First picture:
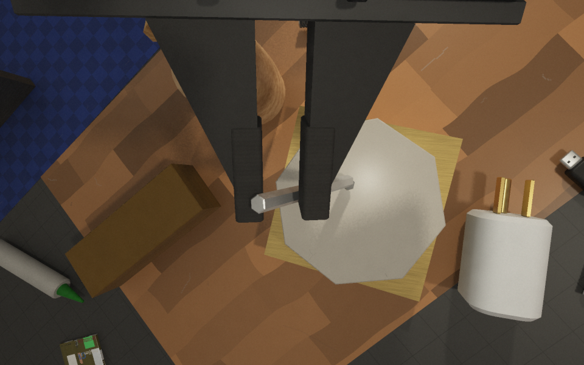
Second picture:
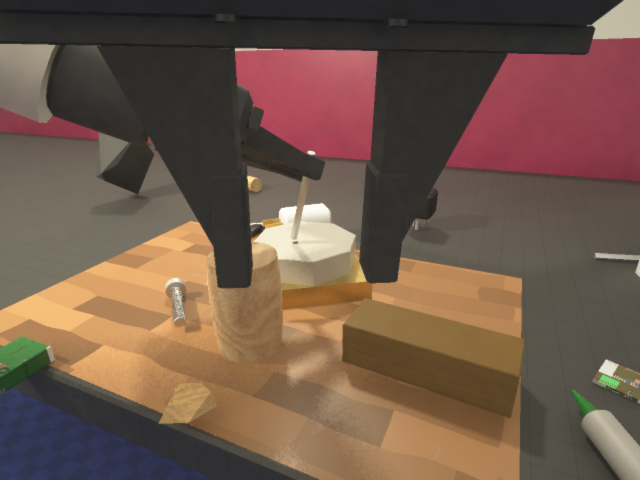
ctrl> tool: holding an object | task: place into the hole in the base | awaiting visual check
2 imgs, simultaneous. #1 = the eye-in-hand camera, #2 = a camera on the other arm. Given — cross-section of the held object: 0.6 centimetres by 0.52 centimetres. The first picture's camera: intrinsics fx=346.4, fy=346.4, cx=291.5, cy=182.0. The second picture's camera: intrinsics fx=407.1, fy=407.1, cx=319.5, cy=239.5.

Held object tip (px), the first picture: (348, 180)
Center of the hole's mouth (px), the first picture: (348, 184)
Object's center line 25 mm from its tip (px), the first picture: (326, 186)
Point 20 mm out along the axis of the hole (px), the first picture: (345, 184)
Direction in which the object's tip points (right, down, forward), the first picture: [0.51, -0.10, 0.86]
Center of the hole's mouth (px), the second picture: (296, 242)
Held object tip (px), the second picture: (293, 238)
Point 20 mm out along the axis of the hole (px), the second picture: (295, 219)
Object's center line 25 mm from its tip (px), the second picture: (299, 212)
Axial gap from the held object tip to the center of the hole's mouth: 4.2 mm
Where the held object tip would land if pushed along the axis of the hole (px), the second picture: (293, 242)
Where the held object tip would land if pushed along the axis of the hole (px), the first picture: (348, 180)

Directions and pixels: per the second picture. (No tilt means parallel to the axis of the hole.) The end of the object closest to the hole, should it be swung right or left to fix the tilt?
It should be swung right.

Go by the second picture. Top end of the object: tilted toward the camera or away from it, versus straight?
Toward

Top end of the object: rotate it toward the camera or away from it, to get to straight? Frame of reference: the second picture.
Away

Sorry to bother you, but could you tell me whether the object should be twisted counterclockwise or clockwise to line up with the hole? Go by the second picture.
Clockwise
